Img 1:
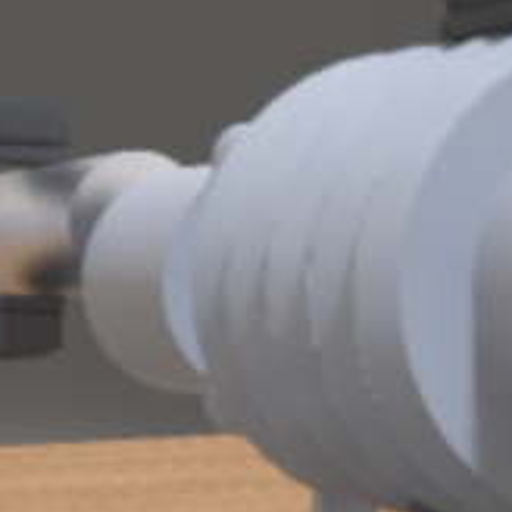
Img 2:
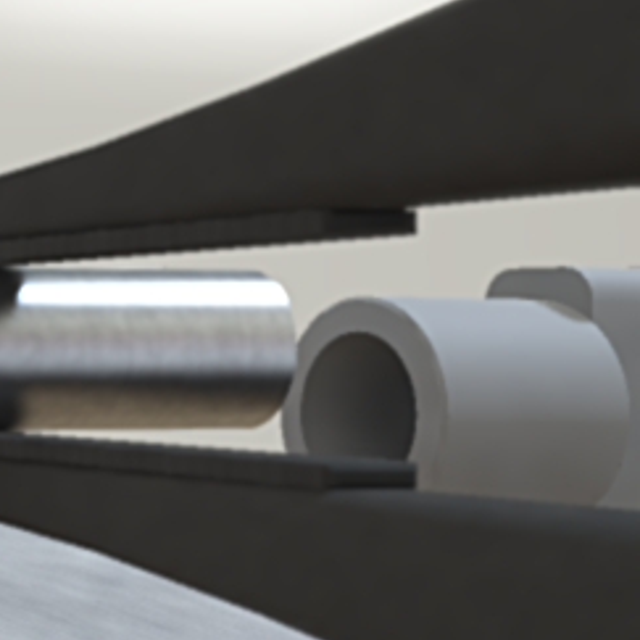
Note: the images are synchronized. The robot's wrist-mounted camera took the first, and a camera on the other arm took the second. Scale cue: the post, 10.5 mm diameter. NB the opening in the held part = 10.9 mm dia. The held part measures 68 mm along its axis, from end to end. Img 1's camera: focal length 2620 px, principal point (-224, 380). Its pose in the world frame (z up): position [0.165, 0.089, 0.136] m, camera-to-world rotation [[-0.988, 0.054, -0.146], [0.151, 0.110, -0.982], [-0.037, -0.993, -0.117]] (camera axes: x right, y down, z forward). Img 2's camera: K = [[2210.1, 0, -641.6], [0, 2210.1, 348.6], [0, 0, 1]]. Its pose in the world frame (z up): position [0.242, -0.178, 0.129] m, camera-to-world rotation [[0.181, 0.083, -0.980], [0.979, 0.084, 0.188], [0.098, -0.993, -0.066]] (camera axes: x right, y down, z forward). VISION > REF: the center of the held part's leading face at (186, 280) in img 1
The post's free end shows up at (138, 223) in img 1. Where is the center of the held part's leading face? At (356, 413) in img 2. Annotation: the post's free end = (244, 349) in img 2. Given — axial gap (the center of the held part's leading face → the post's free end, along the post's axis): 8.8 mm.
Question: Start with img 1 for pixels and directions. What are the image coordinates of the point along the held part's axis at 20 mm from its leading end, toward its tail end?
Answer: (314, 281)
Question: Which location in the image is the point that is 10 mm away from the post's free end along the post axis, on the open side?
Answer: (187, 218)
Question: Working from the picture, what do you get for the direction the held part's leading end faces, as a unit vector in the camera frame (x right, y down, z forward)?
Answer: [-0.24, -0.04, 0.97]
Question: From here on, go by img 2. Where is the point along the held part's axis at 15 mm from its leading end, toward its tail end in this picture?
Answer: (540, 414)
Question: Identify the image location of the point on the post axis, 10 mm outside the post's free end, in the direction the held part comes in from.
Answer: (377, 349)
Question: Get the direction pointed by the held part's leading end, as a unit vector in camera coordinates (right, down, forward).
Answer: [-0.96, -0.01, -0.28]
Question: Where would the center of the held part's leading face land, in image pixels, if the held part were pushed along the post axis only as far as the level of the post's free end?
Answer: (239, 414)
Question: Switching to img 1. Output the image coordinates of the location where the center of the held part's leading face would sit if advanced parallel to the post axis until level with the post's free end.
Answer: (143, 281)
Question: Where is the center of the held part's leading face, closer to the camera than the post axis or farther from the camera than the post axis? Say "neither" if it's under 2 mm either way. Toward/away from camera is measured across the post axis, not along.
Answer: neither
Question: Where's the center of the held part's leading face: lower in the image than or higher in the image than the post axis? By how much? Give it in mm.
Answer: 4.3 mm lower
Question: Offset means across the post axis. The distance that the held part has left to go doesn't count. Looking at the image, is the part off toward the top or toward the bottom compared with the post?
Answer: It's off toward the bottom of the image.
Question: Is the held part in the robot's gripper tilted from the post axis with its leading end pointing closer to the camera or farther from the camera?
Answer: Closer
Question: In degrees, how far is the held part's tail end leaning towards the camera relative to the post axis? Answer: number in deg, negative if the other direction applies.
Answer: -2.3
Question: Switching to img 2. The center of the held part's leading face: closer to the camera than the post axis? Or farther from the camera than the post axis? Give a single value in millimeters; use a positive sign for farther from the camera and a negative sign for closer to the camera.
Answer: 0.6
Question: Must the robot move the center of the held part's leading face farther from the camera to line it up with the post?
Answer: No
